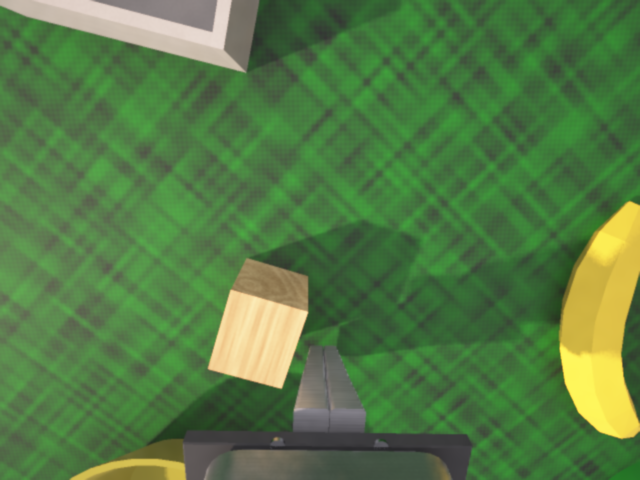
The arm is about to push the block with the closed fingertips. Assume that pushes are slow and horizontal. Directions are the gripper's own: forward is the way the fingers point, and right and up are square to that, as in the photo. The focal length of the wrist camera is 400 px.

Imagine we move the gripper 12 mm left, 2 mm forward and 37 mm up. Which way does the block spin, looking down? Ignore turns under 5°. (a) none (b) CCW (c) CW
b

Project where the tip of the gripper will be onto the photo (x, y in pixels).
(300, 285)

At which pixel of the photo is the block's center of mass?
(262, 318)

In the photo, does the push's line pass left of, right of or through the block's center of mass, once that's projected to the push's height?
Right of it
